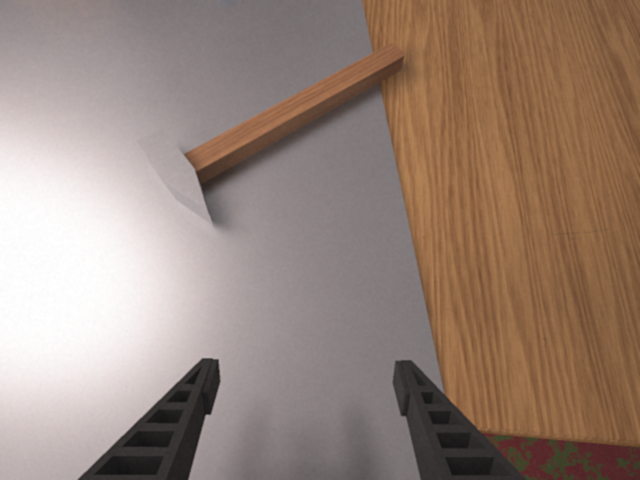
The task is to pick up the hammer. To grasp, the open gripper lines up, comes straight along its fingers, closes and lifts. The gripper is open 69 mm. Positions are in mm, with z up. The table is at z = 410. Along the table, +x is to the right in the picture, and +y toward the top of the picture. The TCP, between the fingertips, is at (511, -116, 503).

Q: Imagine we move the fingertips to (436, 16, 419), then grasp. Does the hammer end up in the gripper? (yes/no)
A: yes

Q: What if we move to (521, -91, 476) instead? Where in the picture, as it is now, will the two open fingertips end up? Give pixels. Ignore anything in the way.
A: (258, 325) and (400, 327)

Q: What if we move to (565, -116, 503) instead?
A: (355, 370) and (526, 371)
